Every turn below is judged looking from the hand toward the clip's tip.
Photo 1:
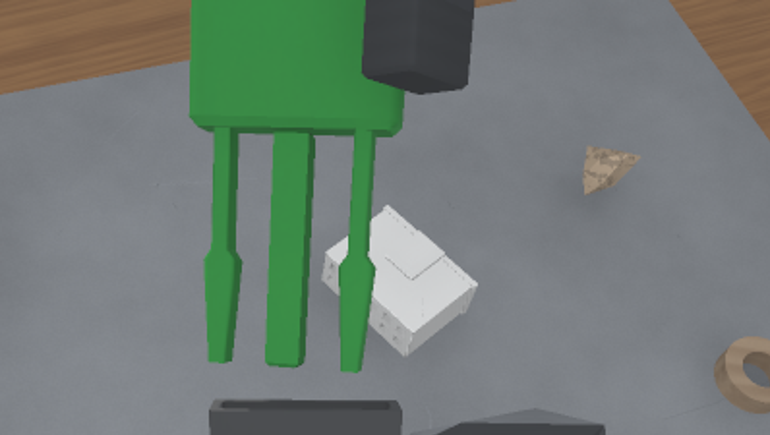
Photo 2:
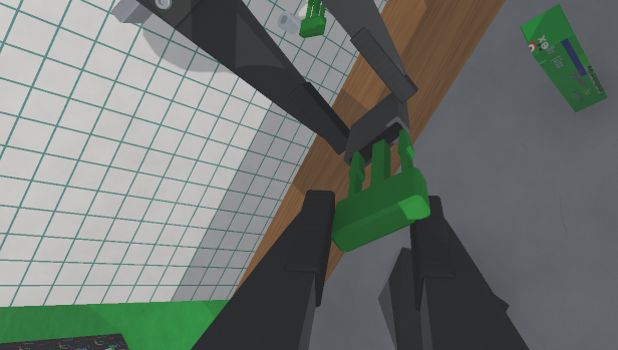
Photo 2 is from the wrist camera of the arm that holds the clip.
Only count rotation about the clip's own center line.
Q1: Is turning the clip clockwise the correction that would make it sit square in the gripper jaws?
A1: Yes
